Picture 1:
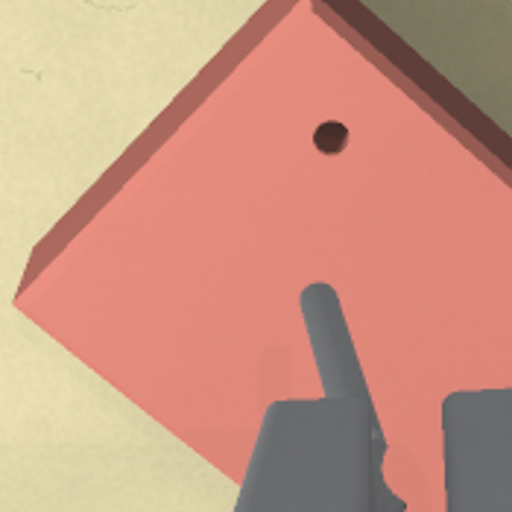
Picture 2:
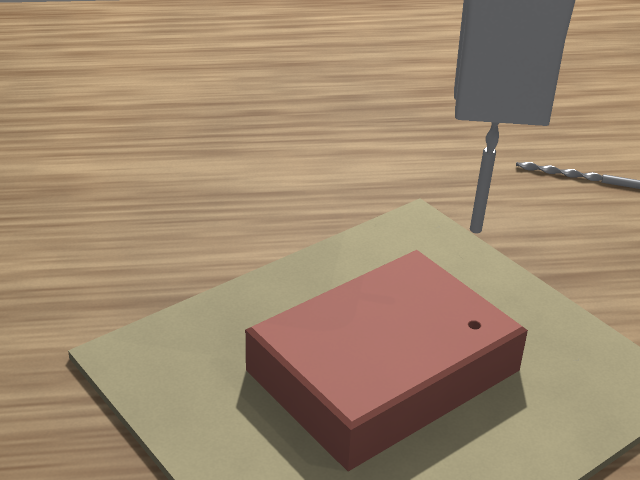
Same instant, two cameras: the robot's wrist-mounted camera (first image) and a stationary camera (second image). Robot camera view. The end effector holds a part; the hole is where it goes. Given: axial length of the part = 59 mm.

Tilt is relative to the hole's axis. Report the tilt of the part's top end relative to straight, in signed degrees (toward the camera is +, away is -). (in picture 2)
+6°

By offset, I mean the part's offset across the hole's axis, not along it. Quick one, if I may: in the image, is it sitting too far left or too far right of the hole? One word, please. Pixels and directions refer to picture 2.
left

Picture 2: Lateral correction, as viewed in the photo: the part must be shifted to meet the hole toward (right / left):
Right

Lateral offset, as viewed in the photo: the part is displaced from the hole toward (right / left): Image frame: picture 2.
Left

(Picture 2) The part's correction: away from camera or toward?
Toward the camera.
